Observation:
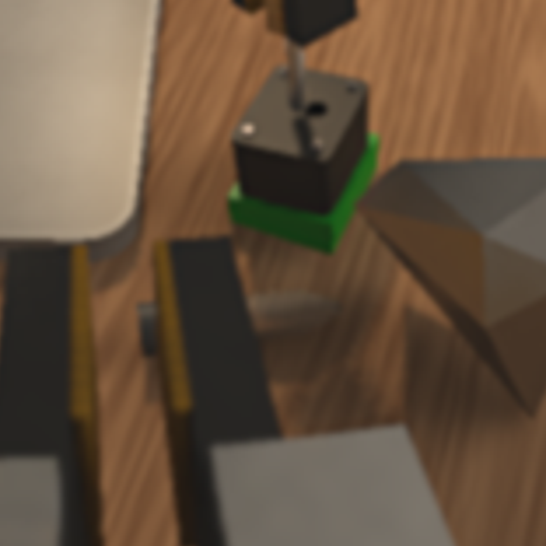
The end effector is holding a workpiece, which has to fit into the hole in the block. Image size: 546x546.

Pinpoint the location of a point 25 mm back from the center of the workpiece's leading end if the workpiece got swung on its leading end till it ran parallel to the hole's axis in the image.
(293, 48)
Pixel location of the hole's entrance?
(315, 109)
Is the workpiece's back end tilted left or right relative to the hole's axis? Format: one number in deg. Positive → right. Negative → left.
1
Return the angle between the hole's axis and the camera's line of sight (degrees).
49°
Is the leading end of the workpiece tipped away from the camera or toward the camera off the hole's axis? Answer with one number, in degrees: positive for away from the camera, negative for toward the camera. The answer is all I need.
2
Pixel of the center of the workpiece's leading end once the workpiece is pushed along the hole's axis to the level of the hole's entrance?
(298, 114)
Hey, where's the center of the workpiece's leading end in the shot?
(298, 105)
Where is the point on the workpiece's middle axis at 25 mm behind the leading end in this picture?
(294, 49)
